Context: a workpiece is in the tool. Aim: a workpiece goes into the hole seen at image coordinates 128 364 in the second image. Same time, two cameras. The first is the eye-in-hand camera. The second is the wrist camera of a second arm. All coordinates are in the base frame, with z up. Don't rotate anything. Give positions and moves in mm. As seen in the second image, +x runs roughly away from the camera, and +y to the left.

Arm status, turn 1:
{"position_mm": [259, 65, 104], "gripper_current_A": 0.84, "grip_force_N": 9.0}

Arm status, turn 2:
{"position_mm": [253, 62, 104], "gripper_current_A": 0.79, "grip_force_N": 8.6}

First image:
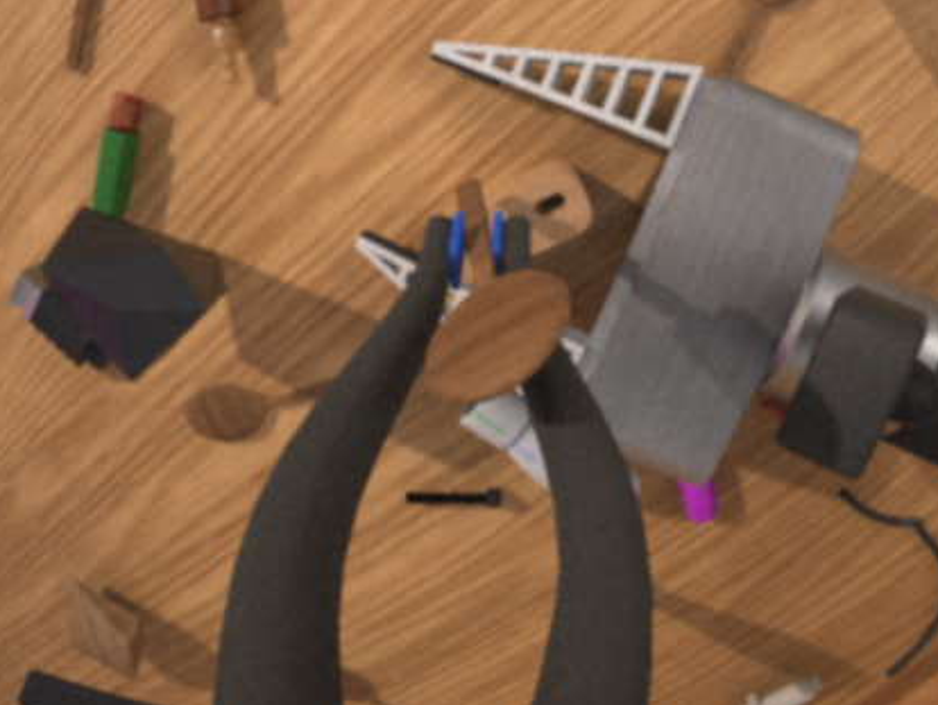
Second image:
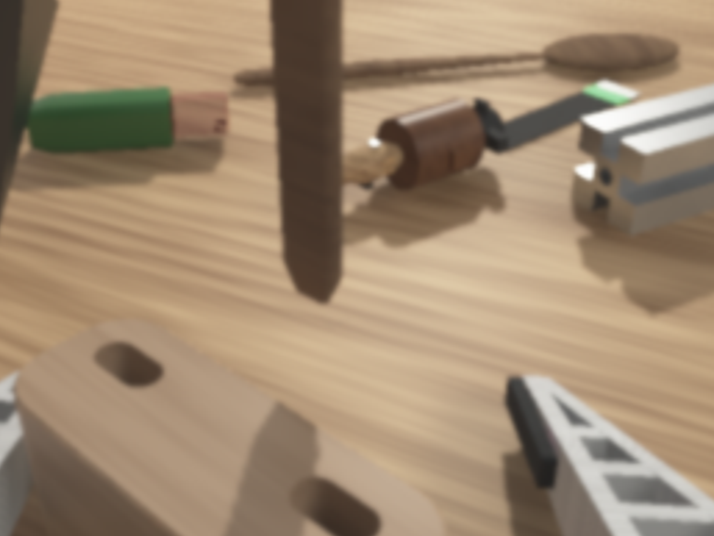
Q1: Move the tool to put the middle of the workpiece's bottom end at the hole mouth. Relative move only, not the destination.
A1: [-4, 23, -7]

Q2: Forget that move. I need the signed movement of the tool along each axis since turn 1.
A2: [-6, -3, 0]

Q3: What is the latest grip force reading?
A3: 8.6 N

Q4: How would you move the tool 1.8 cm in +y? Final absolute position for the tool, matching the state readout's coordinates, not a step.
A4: [253, 80, 104]
